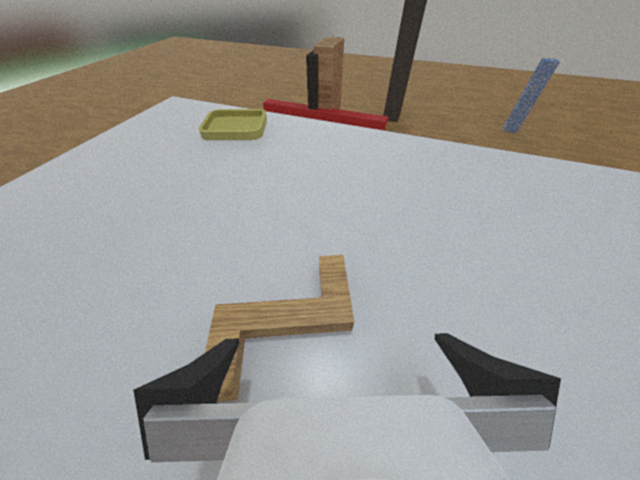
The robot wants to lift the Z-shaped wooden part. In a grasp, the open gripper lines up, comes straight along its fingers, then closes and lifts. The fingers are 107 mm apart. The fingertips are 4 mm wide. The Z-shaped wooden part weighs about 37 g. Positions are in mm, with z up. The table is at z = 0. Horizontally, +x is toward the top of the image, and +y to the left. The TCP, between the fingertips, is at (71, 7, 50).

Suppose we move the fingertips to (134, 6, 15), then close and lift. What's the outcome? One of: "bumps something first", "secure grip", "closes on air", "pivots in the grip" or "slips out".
secure grip
